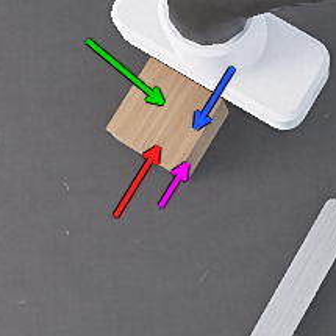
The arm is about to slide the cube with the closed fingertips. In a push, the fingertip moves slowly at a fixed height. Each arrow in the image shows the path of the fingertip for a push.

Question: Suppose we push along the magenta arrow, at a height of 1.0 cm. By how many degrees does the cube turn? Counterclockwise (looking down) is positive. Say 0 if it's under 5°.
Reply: 7
